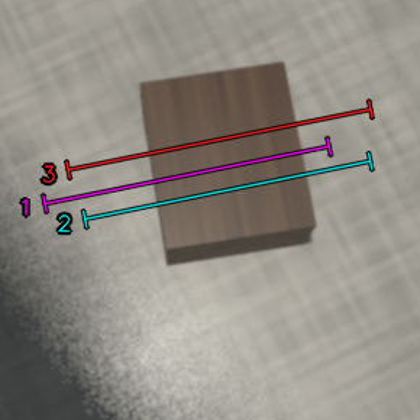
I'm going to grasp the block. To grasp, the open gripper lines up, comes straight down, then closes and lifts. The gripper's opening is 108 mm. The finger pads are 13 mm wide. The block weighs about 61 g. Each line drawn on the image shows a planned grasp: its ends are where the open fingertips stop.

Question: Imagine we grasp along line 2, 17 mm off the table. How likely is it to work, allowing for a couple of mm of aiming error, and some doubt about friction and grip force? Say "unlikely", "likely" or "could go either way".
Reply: likely
